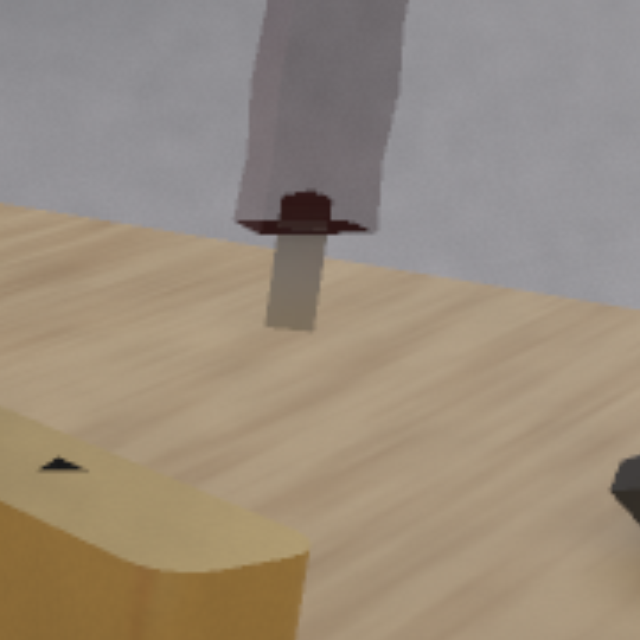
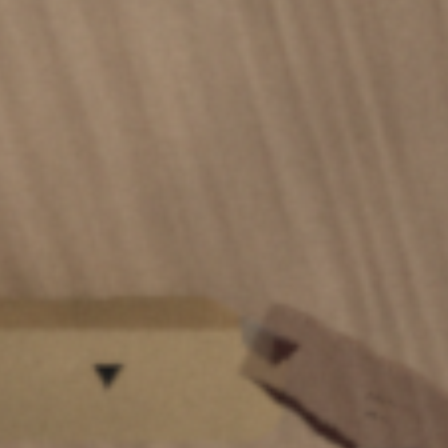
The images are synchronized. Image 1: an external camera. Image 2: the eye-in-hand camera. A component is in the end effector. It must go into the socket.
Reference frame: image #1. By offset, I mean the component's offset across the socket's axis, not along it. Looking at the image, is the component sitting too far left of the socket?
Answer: No
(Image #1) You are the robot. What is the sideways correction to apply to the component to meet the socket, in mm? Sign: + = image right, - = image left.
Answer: -20.2 mm
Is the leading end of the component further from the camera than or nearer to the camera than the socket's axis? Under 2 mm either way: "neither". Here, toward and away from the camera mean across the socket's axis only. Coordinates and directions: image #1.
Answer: Nearer
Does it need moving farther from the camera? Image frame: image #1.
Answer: Yes.
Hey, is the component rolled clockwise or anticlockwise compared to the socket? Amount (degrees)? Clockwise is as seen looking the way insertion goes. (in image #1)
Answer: Can't tell exactly from this view: somewhere between 42° clockwise and 8° clockwise. I'd look again from closer, or from another side.
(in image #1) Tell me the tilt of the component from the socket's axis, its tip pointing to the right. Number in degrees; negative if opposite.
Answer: 0
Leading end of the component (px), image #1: (290, 326)
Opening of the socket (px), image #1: (62, 466)
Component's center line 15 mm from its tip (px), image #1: (313, 166)
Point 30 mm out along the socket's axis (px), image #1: (94, 166)
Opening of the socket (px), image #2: (108, 373)
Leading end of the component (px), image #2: (249, 328)
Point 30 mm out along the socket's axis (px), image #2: (163, 434)
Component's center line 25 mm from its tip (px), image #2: (324, 376)
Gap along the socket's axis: 16.9 mm
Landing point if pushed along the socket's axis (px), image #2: (208, 303)
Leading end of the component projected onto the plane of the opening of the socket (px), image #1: (265, 496)
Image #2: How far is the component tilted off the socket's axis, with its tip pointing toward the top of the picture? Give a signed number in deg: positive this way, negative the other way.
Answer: 0
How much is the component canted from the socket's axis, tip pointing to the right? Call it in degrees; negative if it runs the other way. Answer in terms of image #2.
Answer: 0
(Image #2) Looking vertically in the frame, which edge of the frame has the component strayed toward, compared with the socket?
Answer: The top edge
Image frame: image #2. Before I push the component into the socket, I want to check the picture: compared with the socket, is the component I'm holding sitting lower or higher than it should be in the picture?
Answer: higher
